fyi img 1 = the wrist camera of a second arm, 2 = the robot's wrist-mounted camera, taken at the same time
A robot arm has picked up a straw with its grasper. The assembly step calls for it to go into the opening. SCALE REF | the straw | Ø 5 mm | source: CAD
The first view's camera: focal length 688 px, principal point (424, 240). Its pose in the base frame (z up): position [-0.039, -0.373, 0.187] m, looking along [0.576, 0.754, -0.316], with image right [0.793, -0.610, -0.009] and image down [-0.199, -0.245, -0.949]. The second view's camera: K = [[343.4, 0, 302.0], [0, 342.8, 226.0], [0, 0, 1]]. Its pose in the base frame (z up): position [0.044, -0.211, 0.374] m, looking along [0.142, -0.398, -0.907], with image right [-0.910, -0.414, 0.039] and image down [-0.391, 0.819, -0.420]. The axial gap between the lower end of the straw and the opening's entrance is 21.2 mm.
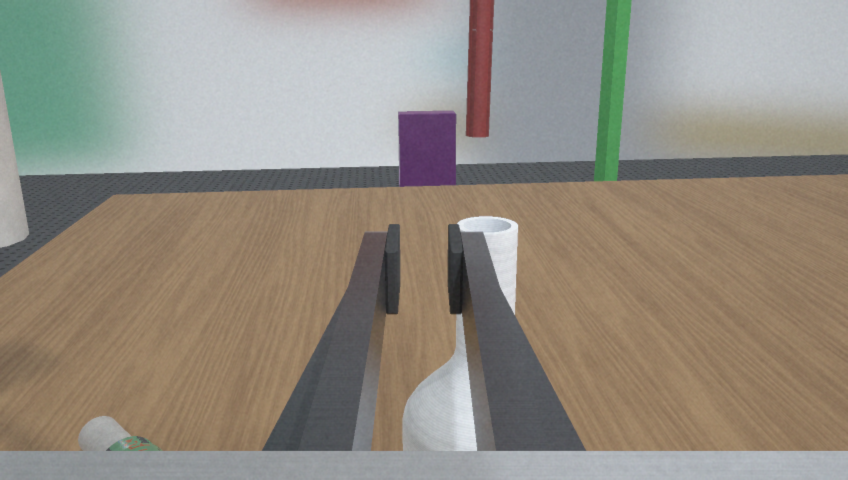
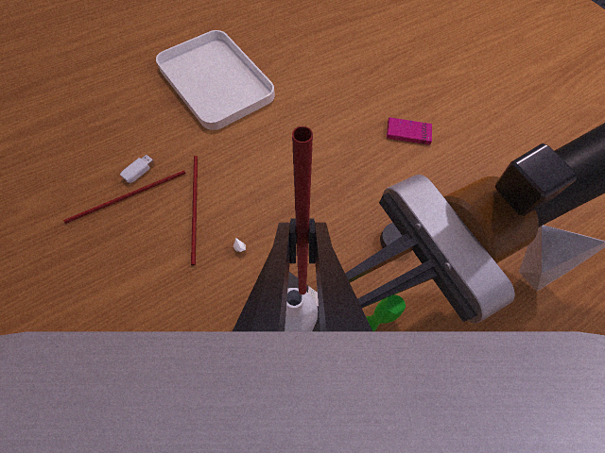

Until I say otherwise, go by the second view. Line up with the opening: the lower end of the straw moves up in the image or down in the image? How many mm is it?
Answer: Up, 0.7 mm
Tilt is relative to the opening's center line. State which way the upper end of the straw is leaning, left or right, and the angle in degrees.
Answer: Left, 2 degrees
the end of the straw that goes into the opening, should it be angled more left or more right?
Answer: left
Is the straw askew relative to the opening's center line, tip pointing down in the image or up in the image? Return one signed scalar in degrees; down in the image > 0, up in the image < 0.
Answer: 0
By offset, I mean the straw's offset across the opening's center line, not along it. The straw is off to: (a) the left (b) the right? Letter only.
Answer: b
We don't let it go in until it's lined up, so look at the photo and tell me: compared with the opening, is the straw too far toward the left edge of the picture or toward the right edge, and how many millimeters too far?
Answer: Toward the right edge, 4.9 mm
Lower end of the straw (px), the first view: (477, 135)
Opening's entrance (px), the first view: (487, 225)
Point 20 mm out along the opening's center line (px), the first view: (489, 138)
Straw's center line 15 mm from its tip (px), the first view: (479, 63)
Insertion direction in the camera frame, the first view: [0.01, 0.95, 0.32]
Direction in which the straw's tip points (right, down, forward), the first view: [-0.01, 0.96, 0.28]
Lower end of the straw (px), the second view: (302, 291)
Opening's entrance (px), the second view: (294, 297)
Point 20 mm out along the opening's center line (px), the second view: (294, 290)
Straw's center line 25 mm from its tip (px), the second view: (302, 279)
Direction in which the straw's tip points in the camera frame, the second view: [0.00, 0.42, 0.91]
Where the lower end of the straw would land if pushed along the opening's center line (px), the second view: (301, 298)
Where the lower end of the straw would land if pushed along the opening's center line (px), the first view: (475, 230)
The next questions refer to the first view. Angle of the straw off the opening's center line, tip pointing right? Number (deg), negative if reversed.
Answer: -1
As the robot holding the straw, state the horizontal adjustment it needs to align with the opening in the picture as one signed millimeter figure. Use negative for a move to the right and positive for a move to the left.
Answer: -2.6 mm
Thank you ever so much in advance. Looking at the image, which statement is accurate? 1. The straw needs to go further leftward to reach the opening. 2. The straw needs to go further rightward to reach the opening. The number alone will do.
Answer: 2
